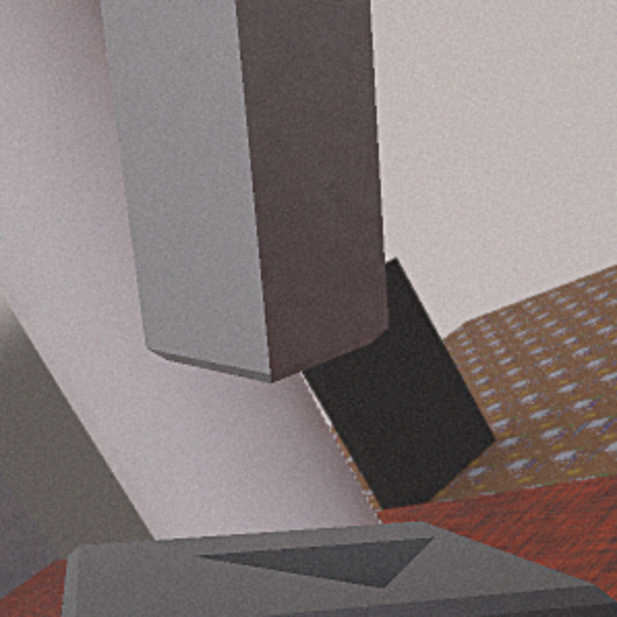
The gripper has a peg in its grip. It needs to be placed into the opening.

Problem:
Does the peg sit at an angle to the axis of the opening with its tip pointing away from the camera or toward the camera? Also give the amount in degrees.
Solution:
Away, 11 deg

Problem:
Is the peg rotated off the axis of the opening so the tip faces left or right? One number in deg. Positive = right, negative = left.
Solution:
3

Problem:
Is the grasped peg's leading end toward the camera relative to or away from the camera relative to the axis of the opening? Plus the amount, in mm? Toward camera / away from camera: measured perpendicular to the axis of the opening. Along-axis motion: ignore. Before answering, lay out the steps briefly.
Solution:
Tip at (269, 361), opening at (336, 558)
Gap along the axis ≈ 18.1 mm
Pushed straight in, it lands at (277, 554)
Its miss has a component of 6.5 px away from the camera
Scale that way ≈ 1.87 px/mm
Offset = 6.5 / 1.87 = 3.5 mm
=> Away, 3.5 mm

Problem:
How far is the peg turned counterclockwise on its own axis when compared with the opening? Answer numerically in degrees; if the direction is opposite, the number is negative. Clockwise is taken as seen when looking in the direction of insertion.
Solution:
-11

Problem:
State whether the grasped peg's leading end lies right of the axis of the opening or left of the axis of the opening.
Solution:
Left
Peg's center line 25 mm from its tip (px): (242, 69)
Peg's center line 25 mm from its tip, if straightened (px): (258, 81)
